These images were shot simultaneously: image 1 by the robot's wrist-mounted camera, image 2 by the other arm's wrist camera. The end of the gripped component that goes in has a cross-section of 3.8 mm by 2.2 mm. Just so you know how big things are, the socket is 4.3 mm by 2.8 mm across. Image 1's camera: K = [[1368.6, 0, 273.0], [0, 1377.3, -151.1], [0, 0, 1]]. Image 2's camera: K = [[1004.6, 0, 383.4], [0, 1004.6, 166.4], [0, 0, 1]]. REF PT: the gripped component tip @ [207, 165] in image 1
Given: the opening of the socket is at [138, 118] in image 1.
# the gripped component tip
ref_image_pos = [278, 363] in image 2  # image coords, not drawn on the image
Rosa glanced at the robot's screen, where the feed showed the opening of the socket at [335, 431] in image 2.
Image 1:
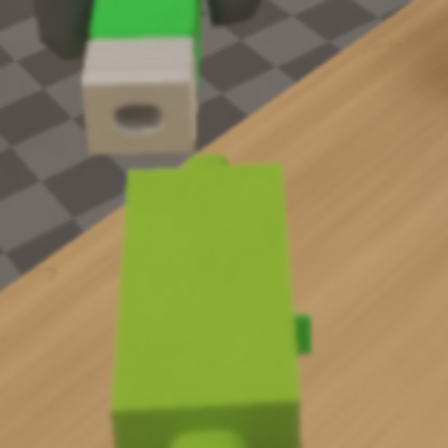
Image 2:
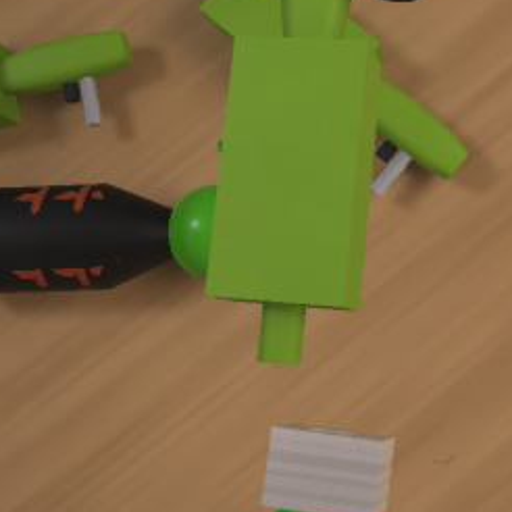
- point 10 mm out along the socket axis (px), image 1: [129, 201]
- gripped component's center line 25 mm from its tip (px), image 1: [208, 417]
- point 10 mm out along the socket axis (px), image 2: [351, 310]
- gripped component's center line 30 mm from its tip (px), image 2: [313, 26]
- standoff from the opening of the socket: 4.8 mm
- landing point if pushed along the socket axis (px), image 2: [270, 422]
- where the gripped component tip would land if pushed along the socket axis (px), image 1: [208, 126]
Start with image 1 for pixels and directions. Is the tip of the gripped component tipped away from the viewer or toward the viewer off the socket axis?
away
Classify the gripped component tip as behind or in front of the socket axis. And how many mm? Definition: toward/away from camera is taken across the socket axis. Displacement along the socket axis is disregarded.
behind, 0.3 mm
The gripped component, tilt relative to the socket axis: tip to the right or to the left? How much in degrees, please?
left, 2 deg
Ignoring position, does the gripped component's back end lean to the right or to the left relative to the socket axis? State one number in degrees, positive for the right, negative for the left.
2
